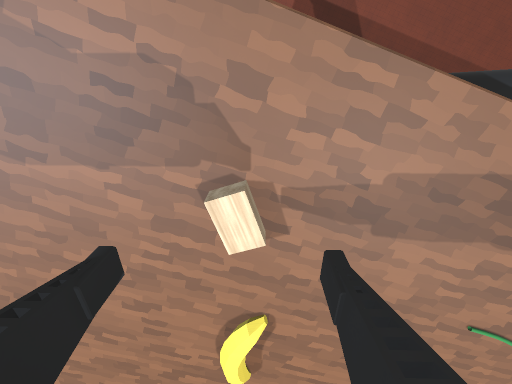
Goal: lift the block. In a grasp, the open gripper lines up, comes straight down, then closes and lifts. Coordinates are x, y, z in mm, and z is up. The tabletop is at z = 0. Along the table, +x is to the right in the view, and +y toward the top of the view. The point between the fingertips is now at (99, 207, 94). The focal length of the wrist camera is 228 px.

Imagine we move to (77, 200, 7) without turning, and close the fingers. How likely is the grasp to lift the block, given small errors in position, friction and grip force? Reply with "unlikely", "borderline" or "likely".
borderline

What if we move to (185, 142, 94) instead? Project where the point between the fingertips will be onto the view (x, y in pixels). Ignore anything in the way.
(363, 344)

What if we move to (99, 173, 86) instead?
(226, 296)
